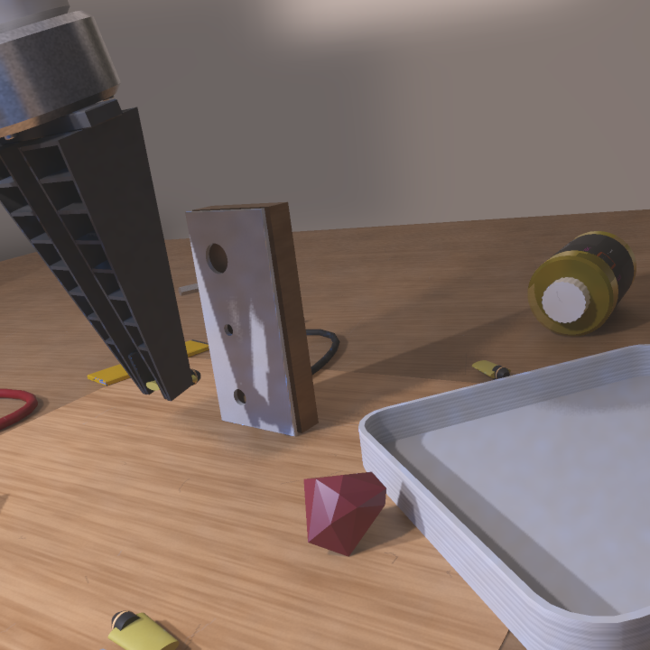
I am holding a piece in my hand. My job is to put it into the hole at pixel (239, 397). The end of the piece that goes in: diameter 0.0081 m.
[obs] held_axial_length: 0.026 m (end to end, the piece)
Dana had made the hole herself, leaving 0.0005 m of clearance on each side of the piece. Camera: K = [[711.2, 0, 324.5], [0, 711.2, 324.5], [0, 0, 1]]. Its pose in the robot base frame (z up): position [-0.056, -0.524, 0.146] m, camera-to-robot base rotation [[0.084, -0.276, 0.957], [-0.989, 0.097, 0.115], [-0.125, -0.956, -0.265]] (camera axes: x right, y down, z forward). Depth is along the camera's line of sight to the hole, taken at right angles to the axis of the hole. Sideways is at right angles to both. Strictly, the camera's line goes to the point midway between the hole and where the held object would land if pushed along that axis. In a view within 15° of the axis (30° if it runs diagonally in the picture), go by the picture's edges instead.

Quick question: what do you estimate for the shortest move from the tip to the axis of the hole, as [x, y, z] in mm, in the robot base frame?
[0.1, 0.1, -21.2]

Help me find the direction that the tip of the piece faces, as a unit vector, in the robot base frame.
[0.79, -0.60, -0.14]

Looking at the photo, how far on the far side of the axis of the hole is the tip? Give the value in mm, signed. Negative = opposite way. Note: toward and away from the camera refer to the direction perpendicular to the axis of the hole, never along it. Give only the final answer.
-8.9

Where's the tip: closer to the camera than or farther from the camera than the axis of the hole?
closer

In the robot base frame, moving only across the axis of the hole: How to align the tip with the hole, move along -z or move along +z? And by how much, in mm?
-z, 21.2 mm

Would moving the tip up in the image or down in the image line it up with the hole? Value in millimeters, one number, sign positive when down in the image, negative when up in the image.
19.2

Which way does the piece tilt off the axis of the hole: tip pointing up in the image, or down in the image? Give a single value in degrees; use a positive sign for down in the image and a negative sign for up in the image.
9.0

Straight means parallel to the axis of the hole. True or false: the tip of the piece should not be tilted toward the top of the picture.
False

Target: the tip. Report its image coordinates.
[198, 375]

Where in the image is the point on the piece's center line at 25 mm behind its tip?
[154, 385]

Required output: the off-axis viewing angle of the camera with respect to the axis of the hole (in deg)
51.0°

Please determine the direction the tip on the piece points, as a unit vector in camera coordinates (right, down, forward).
[0.67, -0.14, 0.73]

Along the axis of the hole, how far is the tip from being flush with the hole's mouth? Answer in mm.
24.8 mm

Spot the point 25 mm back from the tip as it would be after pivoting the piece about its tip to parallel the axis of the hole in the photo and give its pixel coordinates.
[158, 393]

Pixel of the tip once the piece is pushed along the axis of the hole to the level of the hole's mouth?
[233, 359]

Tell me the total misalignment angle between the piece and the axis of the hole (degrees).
9.0°
